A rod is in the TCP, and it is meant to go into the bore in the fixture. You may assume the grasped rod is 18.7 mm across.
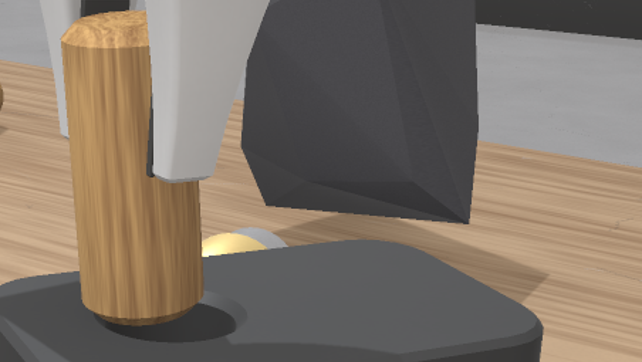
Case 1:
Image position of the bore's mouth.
(170, 313)
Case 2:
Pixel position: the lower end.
(143, 306)
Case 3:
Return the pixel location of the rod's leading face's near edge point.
(143, 325)
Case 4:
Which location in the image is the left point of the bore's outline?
(104, 311)
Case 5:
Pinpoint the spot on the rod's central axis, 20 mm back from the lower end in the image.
(135, 181)
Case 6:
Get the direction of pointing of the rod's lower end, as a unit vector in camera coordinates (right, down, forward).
[0.05, 0.94, 0.34]
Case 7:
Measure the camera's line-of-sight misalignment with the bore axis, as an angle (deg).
69
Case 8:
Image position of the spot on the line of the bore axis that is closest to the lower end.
(170, 308)
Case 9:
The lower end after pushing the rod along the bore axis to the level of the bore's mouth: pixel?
(143, 311)
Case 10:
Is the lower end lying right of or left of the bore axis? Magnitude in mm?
4 mm left
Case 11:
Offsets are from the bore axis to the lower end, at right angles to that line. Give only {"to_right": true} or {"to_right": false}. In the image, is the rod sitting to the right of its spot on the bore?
{"to_right": false}
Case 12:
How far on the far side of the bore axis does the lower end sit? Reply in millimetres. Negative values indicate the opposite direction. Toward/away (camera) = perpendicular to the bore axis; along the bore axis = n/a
+1
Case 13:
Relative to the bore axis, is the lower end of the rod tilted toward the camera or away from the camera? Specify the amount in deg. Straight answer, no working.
2 degrees away
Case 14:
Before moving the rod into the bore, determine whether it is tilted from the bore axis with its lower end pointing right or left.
right
